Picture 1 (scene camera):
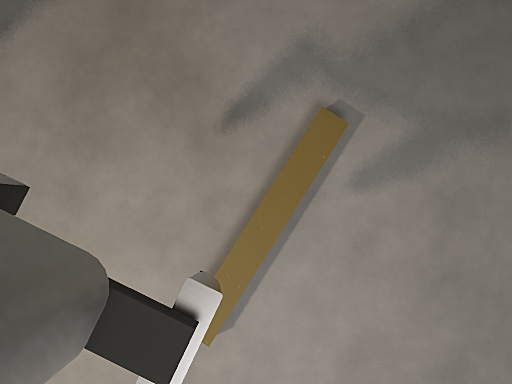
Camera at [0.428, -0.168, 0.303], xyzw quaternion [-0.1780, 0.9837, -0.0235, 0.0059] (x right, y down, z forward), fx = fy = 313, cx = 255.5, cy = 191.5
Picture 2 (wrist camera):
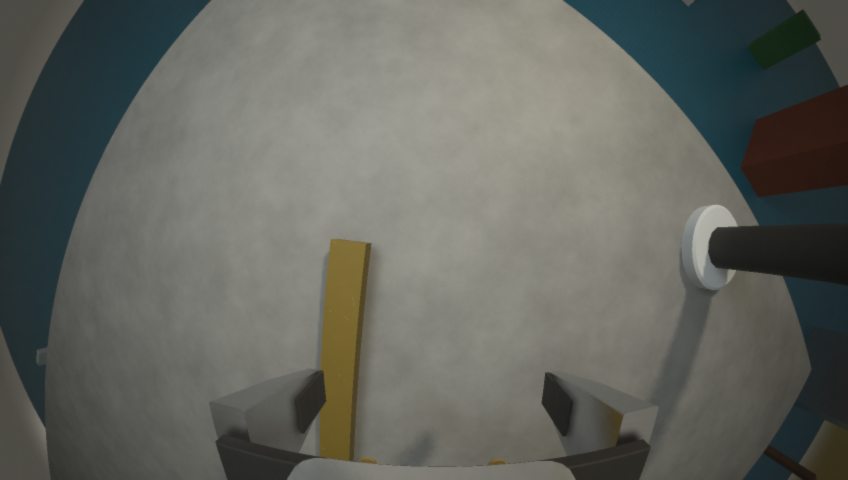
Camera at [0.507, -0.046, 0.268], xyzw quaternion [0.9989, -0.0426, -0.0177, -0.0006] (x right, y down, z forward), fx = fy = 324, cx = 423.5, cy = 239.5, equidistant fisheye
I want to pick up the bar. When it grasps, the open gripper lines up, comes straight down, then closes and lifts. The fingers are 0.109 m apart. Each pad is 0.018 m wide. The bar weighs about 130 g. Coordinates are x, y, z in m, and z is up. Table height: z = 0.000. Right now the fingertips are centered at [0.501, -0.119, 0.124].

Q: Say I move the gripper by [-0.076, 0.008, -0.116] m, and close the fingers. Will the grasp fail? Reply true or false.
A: false
